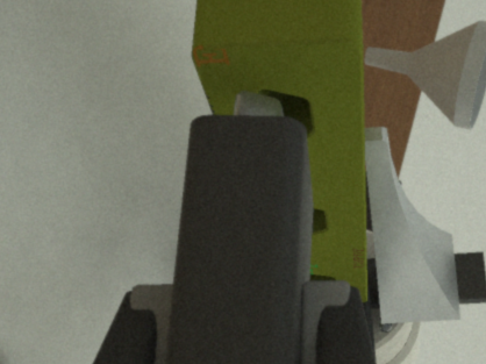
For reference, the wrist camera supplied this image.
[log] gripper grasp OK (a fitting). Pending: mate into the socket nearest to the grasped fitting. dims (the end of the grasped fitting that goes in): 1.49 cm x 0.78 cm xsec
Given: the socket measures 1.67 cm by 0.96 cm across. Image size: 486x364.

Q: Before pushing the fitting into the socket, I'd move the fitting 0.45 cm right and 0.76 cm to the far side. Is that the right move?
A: Not yet. Tilt the fitting's back end 3° to the near side, pivoting on its tip. Roll it 3° counterclockwise, as seen from its back end. Then make that move, and slide it straight in.
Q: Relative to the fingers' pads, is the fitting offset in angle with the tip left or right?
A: Right
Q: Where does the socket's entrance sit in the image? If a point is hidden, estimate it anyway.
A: [287, 119]
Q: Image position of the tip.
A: [263, 113]
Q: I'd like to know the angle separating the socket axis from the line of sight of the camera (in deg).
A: 52°
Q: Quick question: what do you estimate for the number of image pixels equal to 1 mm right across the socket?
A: 5.1
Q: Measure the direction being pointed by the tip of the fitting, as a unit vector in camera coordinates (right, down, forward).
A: [0.02, -0.94, 0.34]
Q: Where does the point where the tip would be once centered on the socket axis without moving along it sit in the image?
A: [286, 139]
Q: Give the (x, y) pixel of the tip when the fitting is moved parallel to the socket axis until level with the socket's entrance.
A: [264, 91]
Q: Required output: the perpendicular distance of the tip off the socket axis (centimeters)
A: 0.88 cm
